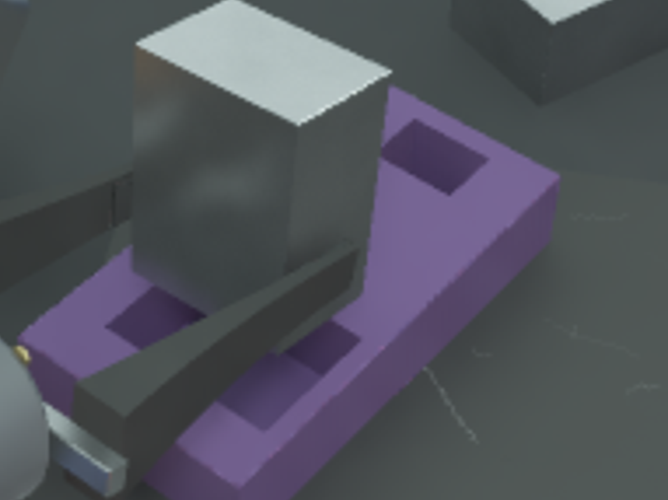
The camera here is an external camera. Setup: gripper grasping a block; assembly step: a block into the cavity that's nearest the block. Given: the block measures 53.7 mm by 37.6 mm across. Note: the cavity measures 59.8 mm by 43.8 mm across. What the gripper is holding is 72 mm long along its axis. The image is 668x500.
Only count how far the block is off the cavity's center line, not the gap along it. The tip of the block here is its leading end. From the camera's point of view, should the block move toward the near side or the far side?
Toward the near side.
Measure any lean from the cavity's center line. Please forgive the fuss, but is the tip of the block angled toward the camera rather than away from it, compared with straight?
Yes
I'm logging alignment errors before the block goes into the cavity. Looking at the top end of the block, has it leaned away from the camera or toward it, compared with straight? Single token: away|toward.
away
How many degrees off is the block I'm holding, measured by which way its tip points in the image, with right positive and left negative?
-4.4°
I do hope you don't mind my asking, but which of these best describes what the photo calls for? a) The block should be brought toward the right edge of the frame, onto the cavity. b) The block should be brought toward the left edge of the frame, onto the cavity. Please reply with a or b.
b
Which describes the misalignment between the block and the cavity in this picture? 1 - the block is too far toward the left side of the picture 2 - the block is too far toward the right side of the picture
2
